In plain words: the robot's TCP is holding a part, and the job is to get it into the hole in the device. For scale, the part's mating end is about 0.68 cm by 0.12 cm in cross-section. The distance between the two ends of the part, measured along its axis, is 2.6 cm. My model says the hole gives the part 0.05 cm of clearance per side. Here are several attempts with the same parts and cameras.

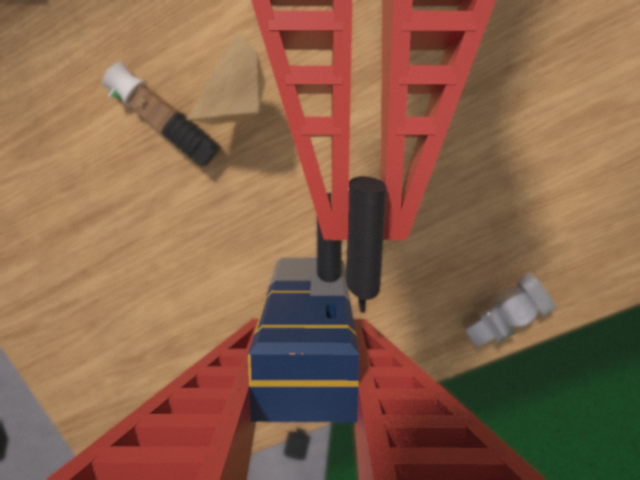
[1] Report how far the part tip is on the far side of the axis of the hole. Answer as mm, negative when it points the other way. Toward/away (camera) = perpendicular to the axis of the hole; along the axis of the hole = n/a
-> -3.3

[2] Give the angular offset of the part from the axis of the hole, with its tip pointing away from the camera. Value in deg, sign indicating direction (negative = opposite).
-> 2

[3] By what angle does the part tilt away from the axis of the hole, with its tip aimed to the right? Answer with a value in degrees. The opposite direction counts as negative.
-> -1
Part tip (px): (361, 306)
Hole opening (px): (330, 311)

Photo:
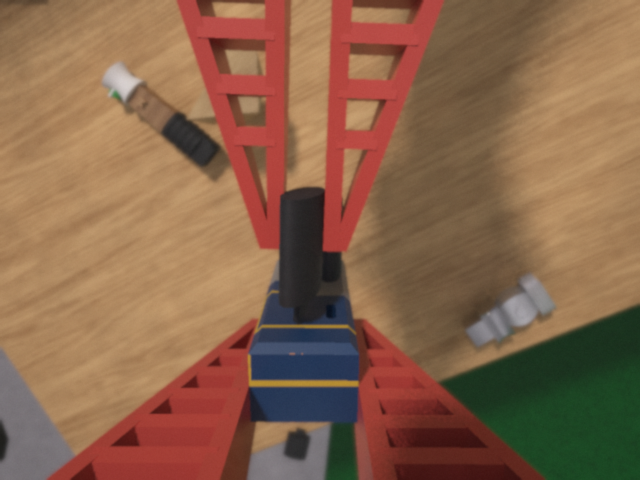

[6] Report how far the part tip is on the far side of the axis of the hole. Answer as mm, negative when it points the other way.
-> -4.8

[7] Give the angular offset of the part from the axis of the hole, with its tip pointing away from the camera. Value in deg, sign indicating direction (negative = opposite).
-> 0

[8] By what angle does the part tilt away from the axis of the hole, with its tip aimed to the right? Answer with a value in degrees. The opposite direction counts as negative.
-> -2
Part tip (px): (300, 316)
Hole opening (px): (330, 311)

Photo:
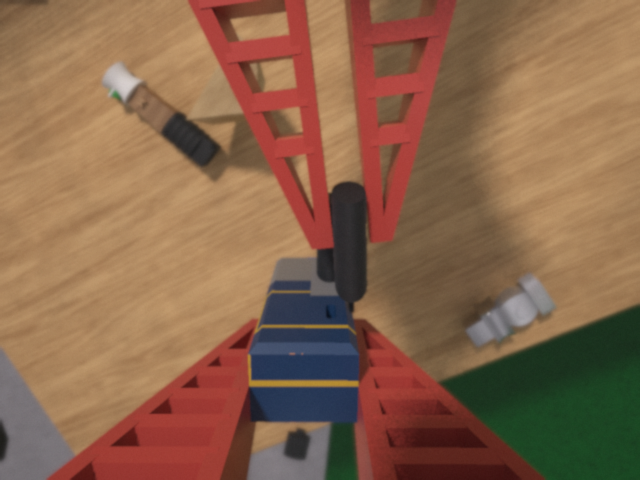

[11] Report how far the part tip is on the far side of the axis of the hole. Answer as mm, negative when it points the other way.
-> 1.5

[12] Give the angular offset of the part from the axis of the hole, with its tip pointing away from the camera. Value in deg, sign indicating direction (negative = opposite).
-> 5

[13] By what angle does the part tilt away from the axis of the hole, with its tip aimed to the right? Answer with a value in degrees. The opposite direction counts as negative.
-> 2
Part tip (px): (351, 305)
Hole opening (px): (330, 311)

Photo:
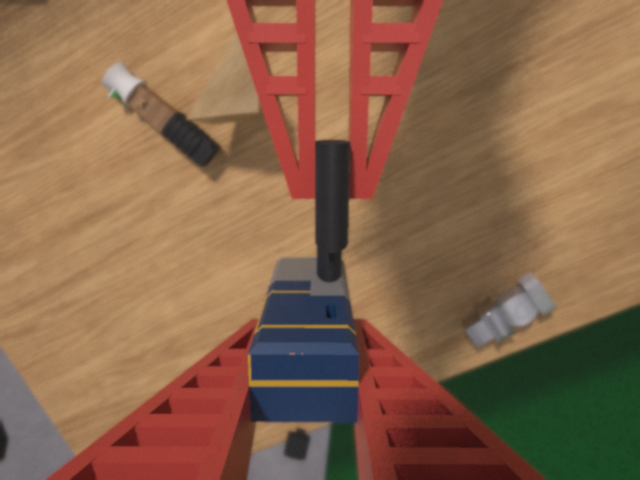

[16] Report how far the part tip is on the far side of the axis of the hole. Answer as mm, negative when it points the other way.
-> 0.0

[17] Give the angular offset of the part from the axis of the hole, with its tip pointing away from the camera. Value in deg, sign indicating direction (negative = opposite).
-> 0

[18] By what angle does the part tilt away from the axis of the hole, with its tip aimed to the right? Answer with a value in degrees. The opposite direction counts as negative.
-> 0
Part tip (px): (331, 265)
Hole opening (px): (330, 311)

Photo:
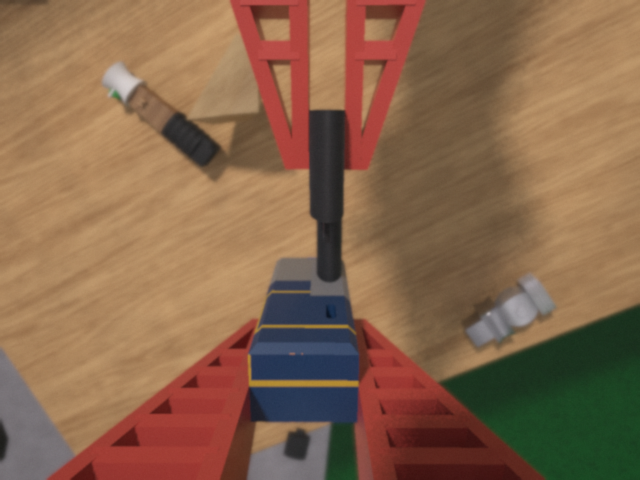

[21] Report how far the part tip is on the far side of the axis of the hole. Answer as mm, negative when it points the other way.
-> -0.5

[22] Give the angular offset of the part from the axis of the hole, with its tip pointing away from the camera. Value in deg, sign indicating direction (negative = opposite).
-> 0

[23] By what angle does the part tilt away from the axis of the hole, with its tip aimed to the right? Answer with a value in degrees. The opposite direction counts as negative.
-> 0
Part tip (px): (326, 238)
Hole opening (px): (330, 311)

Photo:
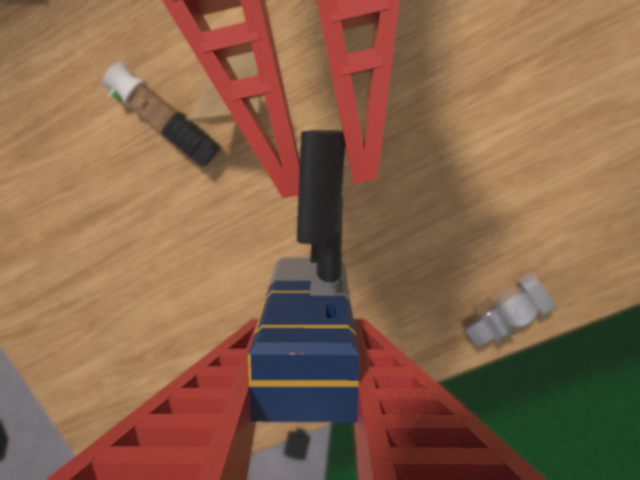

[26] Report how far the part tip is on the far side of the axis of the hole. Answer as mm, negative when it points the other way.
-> -1.4

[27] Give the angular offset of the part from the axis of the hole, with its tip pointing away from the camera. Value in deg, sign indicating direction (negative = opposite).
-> 1

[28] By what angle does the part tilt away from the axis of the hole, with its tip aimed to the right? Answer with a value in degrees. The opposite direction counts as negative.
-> -3
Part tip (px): (317, 258)
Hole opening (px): (330, 311)

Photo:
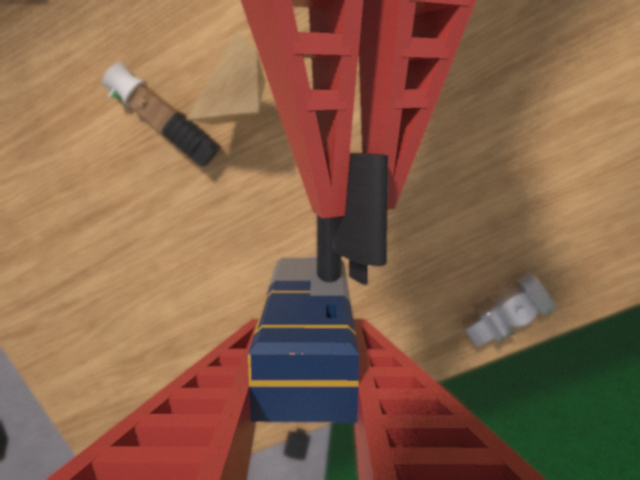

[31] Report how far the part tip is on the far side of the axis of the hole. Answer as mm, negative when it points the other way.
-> -2.7

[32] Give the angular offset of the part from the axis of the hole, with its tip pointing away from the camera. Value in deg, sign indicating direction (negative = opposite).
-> -1

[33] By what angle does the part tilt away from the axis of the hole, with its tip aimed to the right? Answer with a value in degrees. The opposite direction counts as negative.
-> 1
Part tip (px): (358, 280)
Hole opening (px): (330, 311)

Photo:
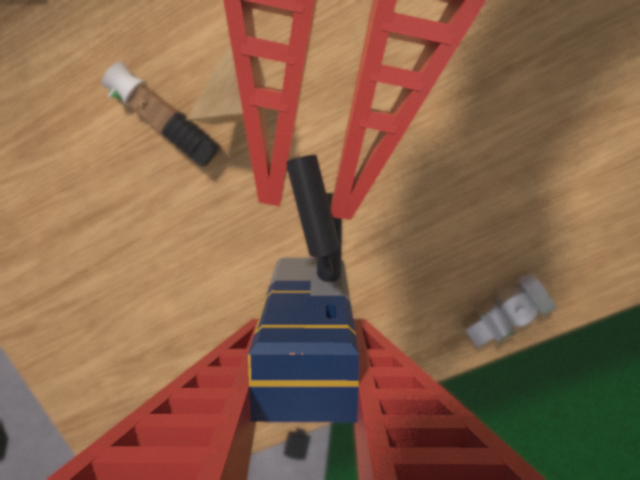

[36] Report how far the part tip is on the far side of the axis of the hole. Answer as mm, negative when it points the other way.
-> 3.9

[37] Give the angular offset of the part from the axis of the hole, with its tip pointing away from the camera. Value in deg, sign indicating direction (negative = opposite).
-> -8

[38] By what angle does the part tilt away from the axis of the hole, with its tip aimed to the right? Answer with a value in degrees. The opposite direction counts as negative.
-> 15
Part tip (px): (330, 273)
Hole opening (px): (330, 311)
